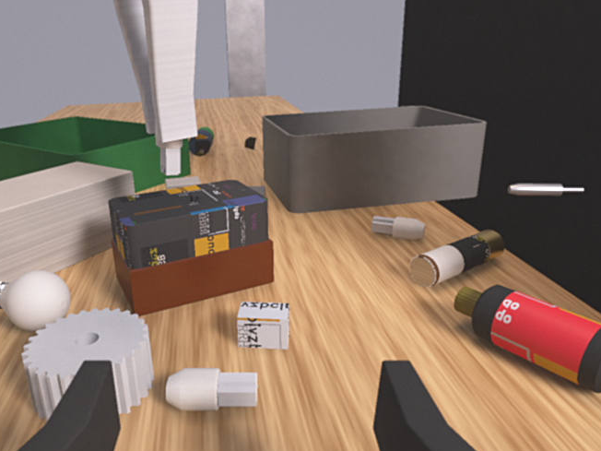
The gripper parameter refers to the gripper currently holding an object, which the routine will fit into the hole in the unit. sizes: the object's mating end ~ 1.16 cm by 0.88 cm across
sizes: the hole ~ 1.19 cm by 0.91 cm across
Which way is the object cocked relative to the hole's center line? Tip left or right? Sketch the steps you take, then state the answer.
Tip at [169, 173]
10 mm back along its center line: [169, 155]
If it were straight, that would be at [167, 155]
The difference has a component of 1.4 px right
At about 1.84 px/mm, that's 1.4 / 1.84 = 0.8 mm
Its upper end leans asin(0.8 / 10) = 5° that way, so its tip points left
So: left
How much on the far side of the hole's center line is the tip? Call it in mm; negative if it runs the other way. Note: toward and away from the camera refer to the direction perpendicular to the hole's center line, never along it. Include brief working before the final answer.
Tip at [169, 173], hole at [188, 199]
Gap along the axis ≈ 15.2 mm
Pushed straight in, it lands at [171, 199]
Its miss has a component of 0.9 px to the far side
Scale that way ≈ 0.53 px/mm
Offset = 0.9 / 0.53 = 1.7 mm
So: 1.7
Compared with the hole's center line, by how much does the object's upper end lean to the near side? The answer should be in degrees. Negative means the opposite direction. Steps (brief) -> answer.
If it were straight, the object would be seen about 76° from end-on
It's seen about 79° from end-on
Its upper end leans 79 - 76 = 3° to the far side, so its tip points to the near side
So: -3
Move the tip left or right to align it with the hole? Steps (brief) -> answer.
Tip at [169, 173], hole at [188, 199]
Gap along the axis ≈ 15.2 mm
Pushed straight in, it lands at [171, 199]
Its miss has a component of 16.3 px left
Scale that way ≈ 1.79 px/mm
Offset = 16.3 / 1.79 = 9.1 mm
So: right
